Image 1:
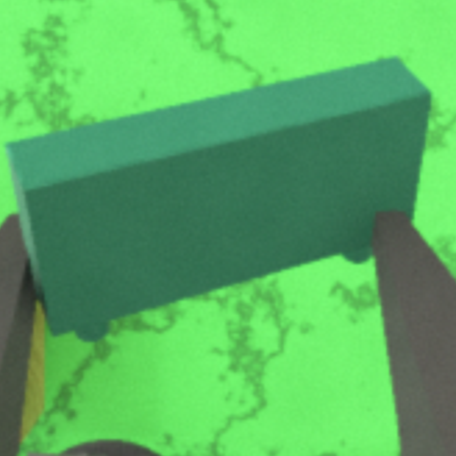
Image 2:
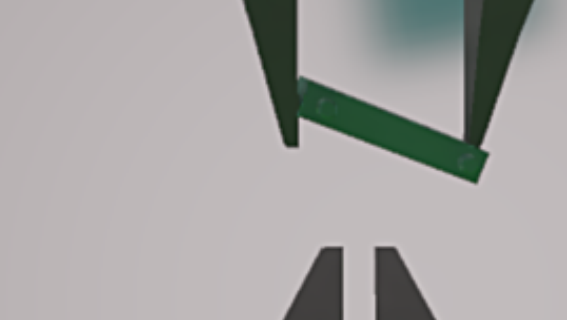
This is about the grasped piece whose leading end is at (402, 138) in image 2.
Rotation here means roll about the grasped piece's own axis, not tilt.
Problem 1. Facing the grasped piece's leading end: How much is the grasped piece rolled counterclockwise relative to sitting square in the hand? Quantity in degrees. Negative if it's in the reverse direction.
-21
